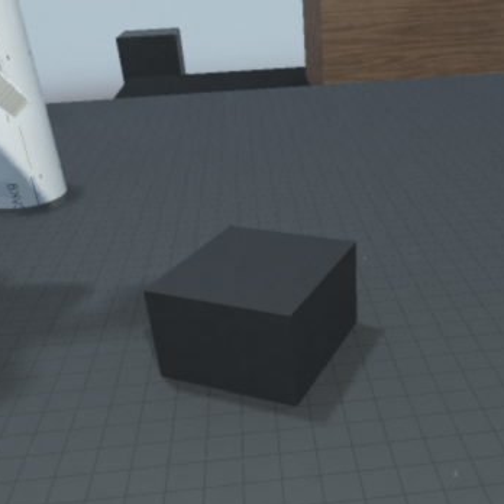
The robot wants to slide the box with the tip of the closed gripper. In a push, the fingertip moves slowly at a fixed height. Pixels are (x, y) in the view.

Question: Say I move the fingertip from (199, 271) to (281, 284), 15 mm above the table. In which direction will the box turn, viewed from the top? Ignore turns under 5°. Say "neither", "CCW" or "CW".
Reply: CW
